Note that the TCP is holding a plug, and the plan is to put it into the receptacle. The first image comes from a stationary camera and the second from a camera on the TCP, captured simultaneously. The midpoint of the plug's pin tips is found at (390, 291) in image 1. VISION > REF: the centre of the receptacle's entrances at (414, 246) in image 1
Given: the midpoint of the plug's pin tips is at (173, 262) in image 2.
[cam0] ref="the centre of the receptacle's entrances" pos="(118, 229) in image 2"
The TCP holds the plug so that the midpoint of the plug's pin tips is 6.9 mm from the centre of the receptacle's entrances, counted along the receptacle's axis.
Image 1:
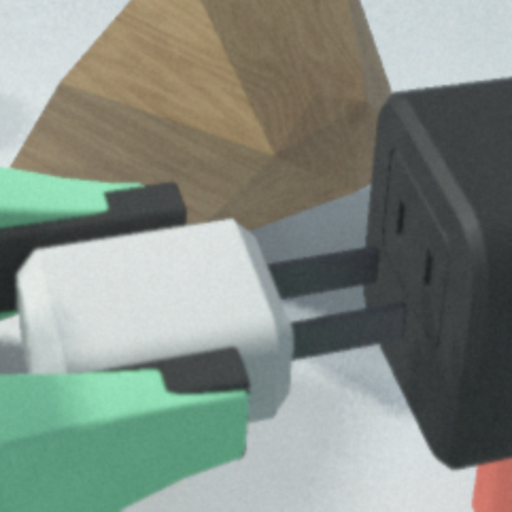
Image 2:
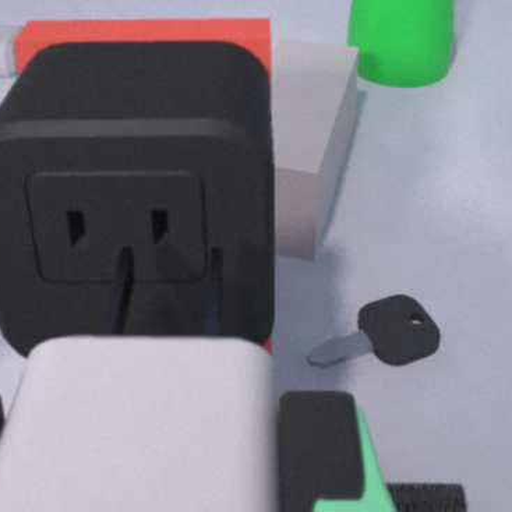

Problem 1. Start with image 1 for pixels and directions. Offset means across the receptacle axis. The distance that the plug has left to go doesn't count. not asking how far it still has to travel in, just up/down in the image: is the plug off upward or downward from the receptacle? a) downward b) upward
a

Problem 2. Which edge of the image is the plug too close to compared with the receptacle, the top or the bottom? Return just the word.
bottom

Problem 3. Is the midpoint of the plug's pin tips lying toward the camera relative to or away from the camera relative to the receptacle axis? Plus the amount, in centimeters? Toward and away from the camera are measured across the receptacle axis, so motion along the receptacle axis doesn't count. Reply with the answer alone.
0.66 cm toward

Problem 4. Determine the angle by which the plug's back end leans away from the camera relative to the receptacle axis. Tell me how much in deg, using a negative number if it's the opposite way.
1

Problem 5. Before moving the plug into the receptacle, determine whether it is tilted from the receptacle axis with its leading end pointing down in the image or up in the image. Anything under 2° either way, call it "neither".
neither

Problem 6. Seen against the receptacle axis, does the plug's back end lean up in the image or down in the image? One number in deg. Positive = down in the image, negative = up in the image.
0

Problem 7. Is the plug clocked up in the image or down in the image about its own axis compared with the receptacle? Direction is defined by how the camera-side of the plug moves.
Down
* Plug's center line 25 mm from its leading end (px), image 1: (226, 321)
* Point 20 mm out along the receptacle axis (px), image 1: (289, 266)
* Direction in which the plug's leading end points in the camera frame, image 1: [0.92, -0.11, 0.37]
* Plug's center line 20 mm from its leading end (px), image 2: (154, 387)
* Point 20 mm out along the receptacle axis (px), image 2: (90, 337)
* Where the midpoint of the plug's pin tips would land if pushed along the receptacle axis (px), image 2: (177, 229)
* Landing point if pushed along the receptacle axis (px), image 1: (434, 284)
